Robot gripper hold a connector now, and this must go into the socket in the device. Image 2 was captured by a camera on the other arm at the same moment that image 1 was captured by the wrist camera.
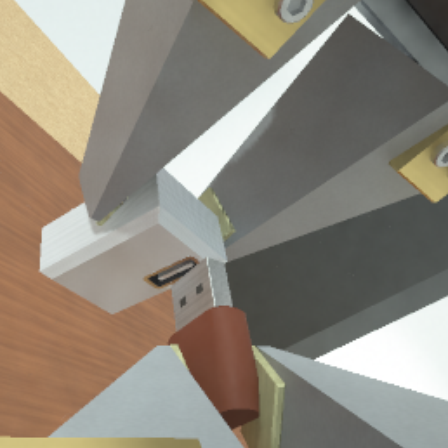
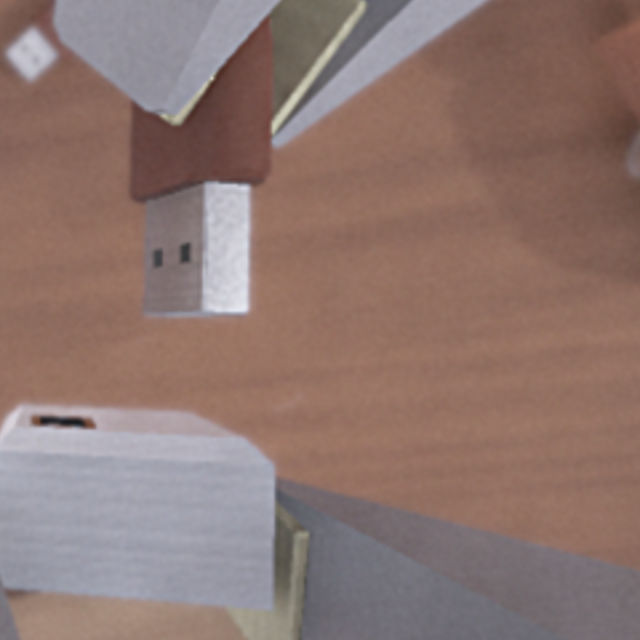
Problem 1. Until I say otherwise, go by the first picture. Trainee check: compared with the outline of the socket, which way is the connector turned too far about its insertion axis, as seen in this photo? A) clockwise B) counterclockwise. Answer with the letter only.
B

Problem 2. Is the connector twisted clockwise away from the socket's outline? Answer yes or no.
No

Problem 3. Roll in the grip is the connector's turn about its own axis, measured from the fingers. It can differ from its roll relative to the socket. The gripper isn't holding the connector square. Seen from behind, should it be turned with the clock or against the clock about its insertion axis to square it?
It should be turned against the clock.

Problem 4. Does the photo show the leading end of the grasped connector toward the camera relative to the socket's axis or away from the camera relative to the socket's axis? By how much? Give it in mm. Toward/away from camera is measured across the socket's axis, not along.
16 mm toward

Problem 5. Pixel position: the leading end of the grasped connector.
(196, 274)

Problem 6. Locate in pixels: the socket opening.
(173, 273)

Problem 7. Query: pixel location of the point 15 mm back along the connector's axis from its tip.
(207, 341)

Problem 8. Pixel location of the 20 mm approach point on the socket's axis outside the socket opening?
(183, 349)

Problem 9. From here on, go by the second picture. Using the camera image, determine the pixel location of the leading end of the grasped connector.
(191, 315)

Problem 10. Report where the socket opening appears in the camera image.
(62, 421)

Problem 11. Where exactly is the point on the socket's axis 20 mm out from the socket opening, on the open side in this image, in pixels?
(66, 245)

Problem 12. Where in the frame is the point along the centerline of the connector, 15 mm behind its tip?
(194, 161)

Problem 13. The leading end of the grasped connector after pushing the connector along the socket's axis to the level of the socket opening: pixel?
(189, 439)

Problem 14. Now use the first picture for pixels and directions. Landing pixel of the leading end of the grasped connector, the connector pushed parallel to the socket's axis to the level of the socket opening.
(189, 228)

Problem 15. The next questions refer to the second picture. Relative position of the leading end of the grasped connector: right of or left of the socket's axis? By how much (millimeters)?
13 mm right
